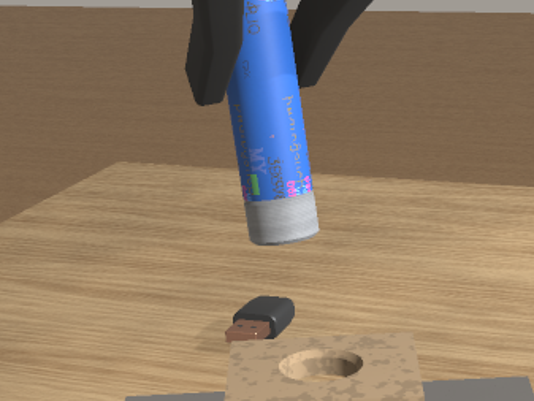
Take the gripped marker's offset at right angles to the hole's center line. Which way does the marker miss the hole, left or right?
left

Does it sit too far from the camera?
Yes.

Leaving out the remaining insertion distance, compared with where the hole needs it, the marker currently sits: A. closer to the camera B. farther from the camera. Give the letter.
B

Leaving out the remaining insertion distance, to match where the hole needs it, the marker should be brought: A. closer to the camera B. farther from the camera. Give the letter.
A

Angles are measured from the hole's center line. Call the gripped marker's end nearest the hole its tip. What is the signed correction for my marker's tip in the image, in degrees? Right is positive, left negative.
-5°

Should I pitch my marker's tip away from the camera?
Yes.
